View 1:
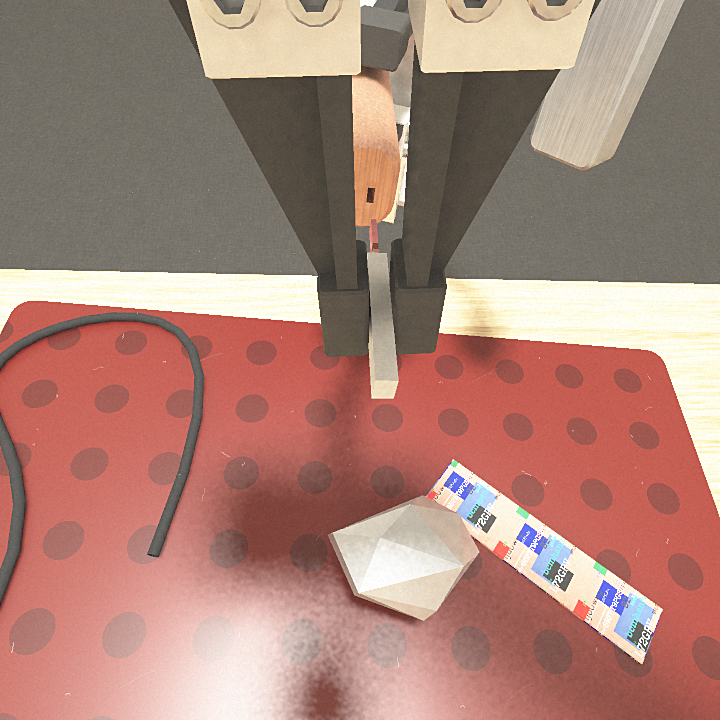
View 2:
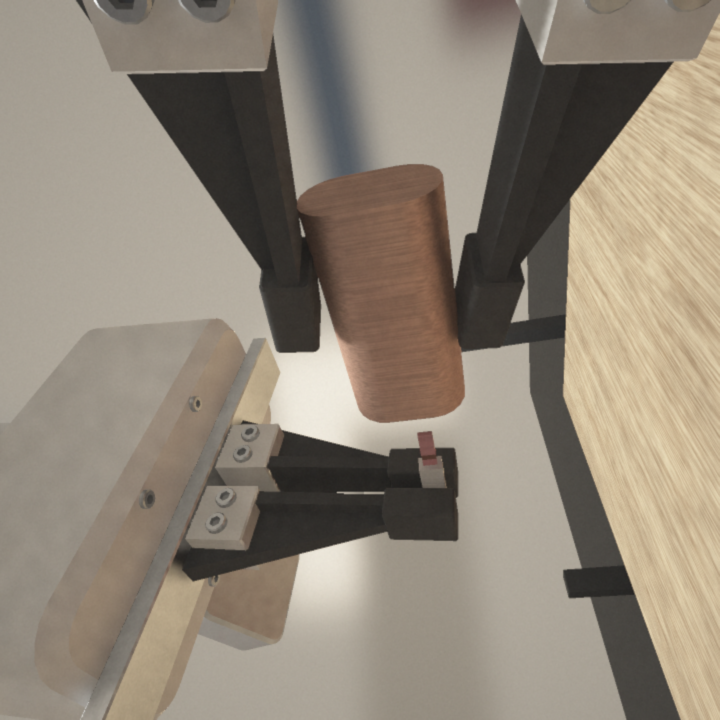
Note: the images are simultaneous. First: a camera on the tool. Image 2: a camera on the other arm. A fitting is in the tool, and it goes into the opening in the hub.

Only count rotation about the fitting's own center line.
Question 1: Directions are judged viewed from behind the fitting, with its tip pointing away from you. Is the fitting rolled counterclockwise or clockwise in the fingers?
clockwise
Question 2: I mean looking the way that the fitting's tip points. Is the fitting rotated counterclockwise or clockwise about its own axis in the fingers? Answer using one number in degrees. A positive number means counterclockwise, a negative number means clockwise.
-6.1
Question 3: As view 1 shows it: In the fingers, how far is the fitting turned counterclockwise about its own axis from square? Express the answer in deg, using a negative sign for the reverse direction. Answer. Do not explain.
-6.1
